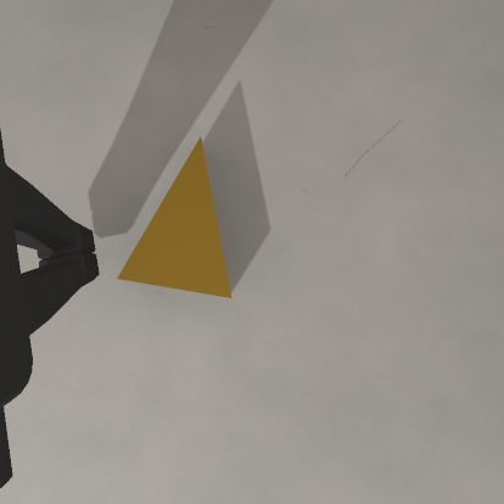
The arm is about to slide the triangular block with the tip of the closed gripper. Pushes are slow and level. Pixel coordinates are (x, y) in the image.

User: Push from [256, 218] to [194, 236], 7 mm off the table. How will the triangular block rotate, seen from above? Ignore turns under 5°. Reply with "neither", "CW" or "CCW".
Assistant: neither

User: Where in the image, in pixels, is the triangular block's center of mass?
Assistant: [184, 237]

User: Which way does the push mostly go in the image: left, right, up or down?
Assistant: left
